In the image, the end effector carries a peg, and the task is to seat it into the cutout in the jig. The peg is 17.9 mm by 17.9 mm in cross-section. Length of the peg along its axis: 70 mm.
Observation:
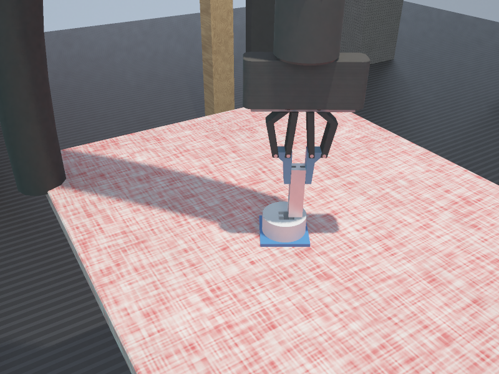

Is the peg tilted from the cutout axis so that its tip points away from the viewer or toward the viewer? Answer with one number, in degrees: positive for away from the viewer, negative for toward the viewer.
-0.5
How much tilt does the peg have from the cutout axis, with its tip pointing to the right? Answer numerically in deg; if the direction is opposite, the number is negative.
-0.3
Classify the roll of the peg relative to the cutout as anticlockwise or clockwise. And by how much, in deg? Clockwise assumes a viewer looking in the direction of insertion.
Hard to tell from this view: probably between 11.0 degrees clockwise and 19.0 degrees anticlockwise. I'd look again from closer, or from another side.
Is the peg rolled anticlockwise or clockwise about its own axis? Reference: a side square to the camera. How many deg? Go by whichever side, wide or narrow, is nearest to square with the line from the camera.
Unclear from this view: somewhere between 5.0 degrees clockwise and 26.0 degrees anticlockwise. I'd look again from closer, or from another side.
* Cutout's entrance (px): [286, 215]
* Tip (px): [294, 213]
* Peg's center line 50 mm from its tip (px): [297, 180]
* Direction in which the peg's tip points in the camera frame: [-0.01, 0.85, 0.52]
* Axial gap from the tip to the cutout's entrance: 2.8 mm
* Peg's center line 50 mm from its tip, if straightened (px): [296, 180]
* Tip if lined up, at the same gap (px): [286, 213]
